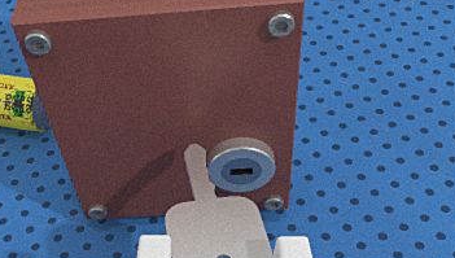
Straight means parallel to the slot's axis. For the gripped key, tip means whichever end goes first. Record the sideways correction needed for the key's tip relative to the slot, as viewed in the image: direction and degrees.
Right, 10°

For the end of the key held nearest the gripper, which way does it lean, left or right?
right

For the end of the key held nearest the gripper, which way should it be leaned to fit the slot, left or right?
left

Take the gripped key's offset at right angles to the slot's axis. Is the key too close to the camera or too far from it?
Too close

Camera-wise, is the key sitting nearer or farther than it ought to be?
nearer

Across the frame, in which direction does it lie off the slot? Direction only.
left

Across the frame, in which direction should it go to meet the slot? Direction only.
right
